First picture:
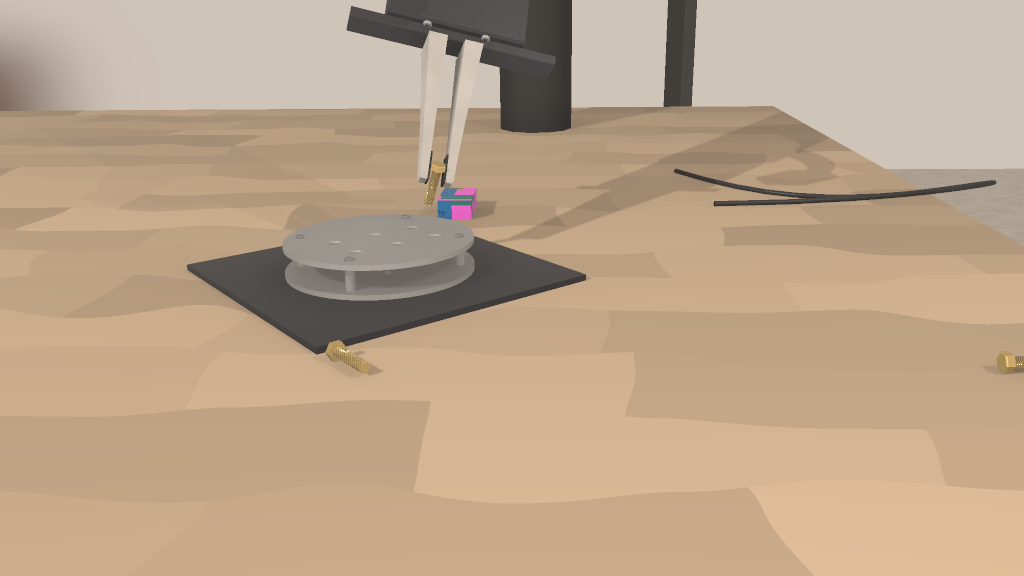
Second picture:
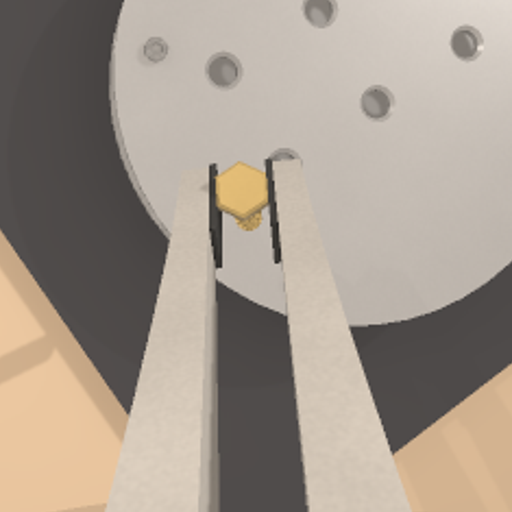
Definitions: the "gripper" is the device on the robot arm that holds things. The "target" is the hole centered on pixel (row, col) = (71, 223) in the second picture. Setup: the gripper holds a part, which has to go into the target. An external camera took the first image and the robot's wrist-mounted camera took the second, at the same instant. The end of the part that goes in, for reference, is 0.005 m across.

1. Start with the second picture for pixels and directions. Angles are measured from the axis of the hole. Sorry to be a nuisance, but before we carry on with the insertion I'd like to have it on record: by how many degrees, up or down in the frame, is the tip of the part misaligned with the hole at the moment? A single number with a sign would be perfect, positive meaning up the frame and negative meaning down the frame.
-12°
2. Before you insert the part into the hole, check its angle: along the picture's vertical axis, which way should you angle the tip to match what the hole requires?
Up
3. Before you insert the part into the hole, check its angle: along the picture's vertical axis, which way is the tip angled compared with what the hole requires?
Down
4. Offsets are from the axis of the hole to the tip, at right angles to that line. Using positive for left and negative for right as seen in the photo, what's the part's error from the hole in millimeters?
-2.5 mm
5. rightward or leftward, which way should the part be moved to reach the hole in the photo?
leftward
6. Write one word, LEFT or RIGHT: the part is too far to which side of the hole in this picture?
RIGHT
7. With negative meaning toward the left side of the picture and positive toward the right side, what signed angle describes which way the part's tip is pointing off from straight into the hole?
+15°
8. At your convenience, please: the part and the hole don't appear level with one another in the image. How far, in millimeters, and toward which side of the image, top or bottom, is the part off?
Toward the bottom, 28.3 mm
